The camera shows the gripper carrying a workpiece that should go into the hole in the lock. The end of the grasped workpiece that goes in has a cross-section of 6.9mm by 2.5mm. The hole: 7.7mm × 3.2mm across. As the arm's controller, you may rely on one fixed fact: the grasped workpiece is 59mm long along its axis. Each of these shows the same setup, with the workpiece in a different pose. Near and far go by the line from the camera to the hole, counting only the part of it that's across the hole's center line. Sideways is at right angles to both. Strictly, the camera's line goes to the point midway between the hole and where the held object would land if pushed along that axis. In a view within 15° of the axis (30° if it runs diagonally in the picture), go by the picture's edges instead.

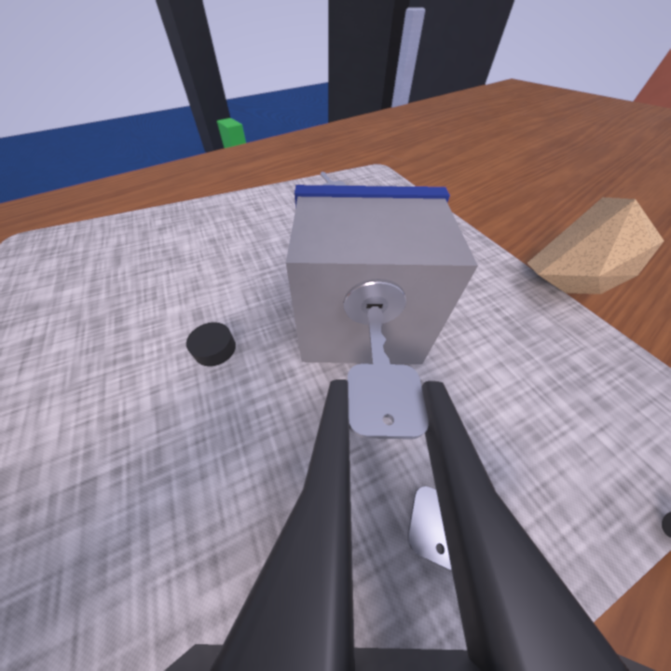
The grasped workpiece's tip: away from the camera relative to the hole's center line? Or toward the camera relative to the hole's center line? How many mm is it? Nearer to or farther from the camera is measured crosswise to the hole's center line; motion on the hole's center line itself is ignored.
0.0 mm

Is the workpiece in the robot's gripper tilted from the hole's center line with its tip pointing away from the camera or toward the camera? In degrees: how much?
0 deg

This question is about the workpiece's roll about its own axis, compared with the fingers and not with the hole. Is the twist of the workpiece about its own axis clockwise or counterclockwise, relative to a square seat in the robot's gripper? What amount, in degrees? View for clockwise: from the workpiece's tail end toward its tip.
0 deg
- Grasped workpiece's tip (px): (374, 308)
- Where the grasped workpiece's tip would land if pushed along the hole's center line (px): (374, 306)
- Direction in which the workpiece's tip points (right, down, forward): [0.02, -0.81, 0.59]

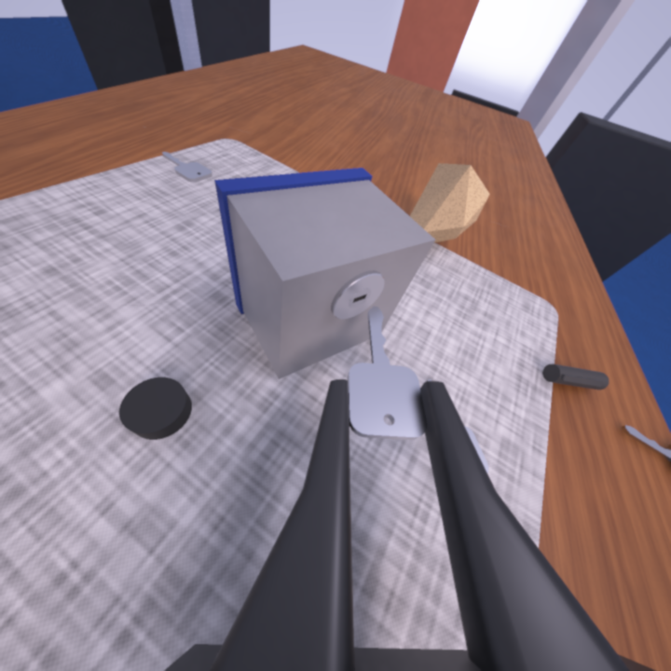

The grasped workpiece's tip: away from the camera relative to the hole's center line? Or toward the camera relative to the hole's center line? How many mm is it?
Away, 2.5 mm

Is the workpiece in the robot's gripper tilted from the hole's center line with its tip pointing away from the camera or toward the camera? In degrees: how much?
Away, 23 deg
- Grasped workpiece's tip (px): (374, 308)
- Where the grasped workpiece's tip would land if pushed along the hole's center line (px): (365, 296)
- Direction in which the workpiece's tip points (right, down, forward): [0.02, -0.81, 0.59]

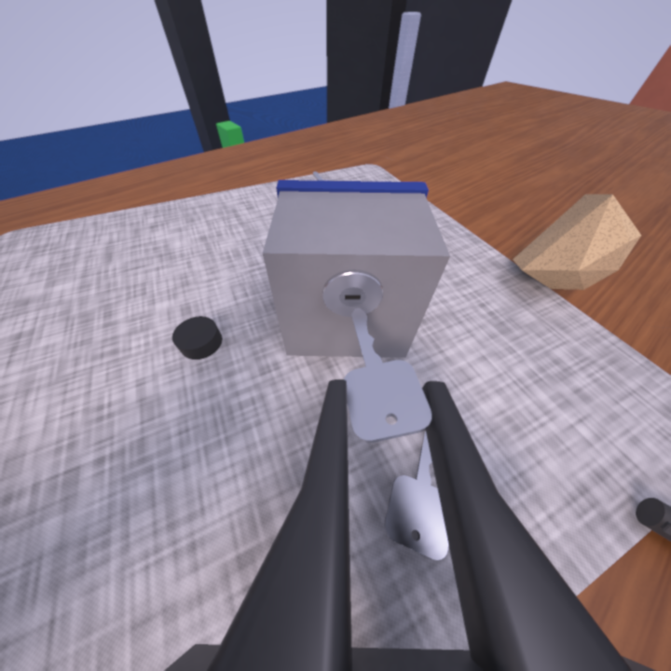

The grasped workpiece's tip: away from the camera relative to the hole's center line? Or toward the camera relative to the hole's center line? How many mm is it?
Away, 1.7 mm

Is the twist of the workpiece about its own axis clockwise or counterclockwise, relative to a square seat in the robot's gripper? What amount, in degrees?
Counterclockwise, 10 deg
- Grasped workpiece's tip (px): (357, 309)
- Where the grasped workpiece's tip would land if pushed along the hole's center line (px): (356, 299)
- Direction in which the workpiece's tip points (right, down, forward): [-0.16, -0.79, 0.60]

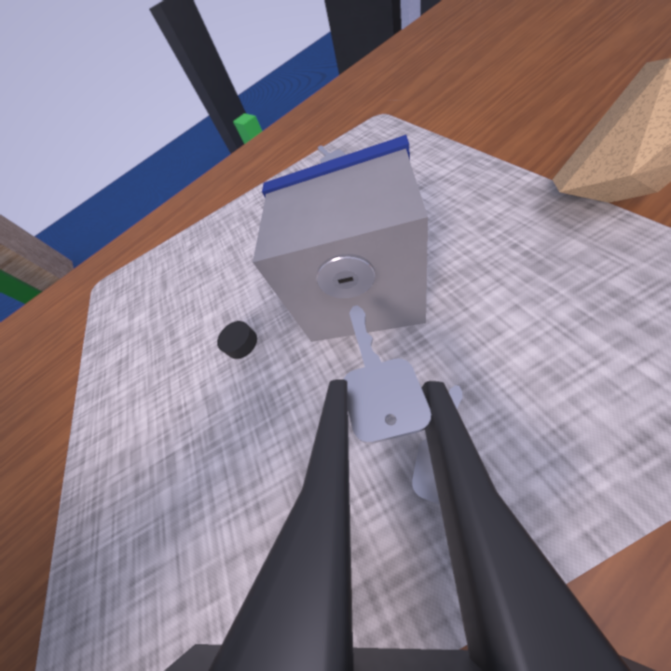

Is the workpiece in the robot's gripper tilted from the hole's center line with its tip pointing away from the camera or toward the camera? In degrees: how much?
Away, 3 deg

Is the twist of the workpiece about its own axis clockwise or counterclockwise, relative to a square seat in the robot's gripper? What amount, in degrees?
Counterclockwise, 15 deg
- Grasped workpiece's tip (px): (355, 307)
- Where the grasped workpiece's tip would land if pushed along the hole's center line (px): (353, 279)
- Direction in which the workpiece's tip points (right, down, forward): [-0.18, -0.81, 0.56]

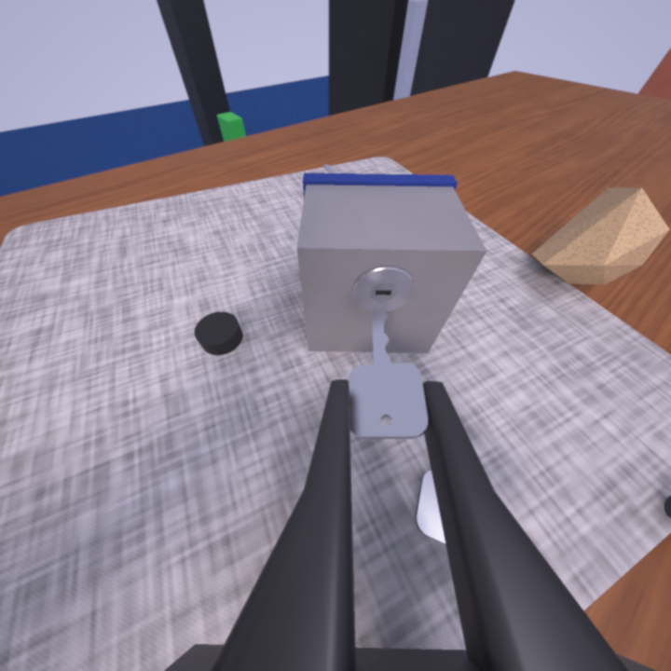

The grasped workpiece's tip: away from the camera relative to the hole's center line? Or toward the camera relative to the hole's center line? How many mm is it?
Away, 0.8 mm

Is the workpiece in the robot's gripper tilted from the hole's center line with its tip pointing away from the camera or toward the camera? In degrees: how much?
Toward, 1 deg

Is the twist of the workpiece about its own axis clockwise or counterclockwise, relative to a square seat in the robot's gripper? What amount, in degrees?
Counterclockwise, 14 deg
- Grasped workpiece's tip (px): (379, 306)
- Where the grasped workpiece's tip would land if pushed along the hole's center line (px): (377, 294)
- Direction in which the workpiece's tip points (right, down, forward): [0.06, -0.82, 0.56]

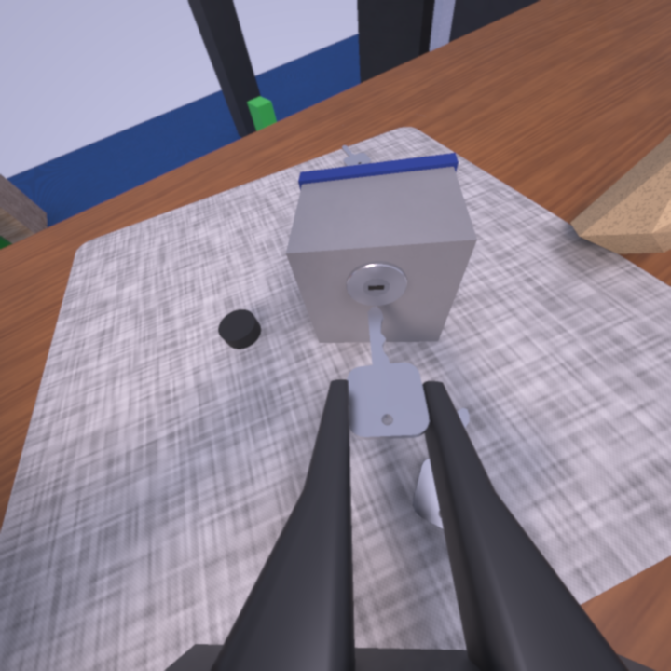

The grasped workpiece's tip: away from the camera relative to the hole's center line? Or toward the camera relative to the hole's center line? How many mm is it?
Away, 1.7 mm

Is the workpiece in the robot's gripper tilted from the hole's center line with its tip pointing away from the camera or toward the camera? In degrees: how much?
Away, 5 deg

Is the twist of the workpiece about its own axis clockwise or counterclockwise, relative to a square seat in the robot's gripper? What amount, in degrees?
Counterclockwise, 12 deg
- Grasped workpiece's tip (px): (374, 308)
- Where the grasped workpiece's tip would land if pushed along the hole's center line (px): (374, 290)
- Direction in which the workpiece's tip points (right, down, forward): [0.02, -0.81, 0.59]

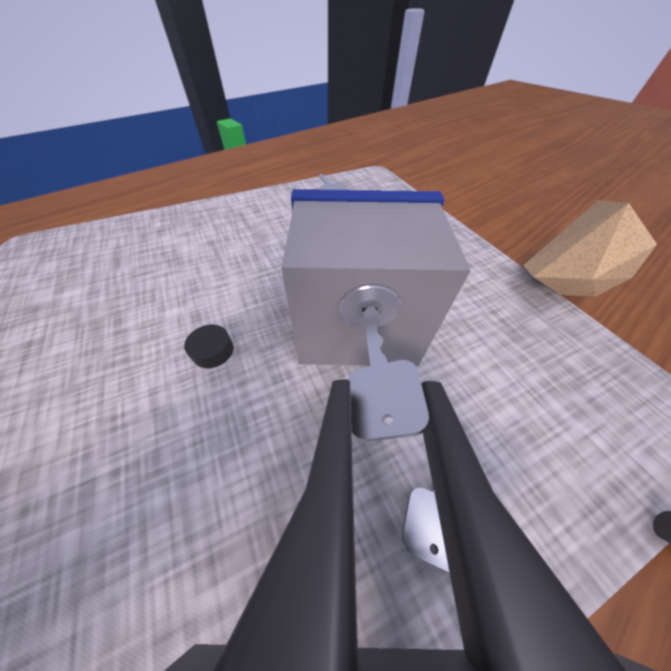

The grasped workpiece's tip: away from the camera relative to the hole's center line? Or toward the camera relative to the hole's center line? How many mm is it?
Toward, 2.2 mm

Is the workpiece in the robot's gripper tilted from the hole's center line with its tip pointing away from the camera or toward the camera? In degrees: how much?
Toward, 1 deg

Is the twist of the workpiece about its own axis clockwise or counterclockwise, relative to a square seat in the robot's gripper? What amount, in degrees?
Counterclockwise, 22 deg
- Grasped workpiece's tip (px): (370, 308)
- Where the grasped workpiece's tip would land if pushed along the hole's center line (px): (370, 306)
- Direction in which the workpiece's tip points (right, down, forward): [-0.03, -0.81, 0.59]

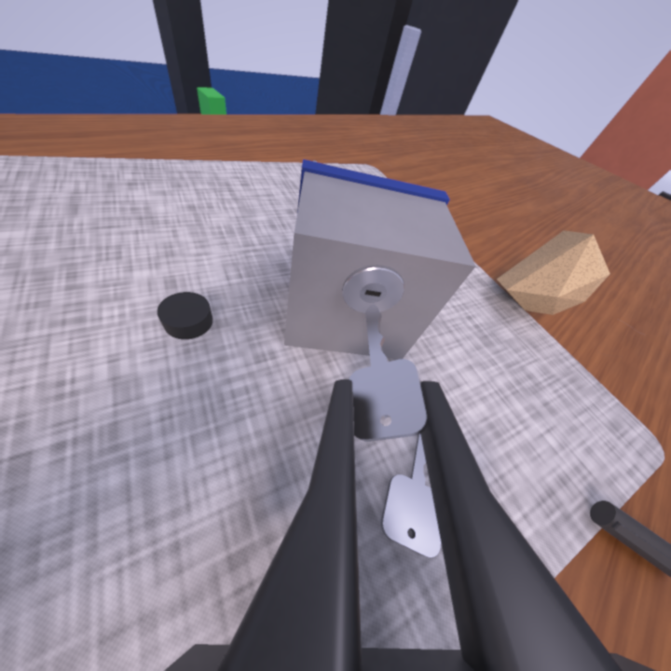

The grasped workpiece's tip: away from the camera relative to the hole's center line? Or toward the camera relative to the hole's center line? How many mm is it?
Away, 2.0 mm

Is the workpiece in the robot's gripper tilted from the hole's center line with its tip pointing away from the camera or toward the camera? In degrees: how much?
Toward, 2 deg

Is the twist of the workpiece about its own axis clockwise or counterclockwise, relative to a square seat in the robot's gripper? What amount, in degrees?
Counterclockwise, 29 deg
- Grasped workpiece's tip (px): (372, 306)
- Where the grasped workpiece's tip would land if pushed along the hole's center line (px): (371, 296)
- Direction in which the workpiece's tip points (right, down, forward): [-0.01, -0.82, 0.57]
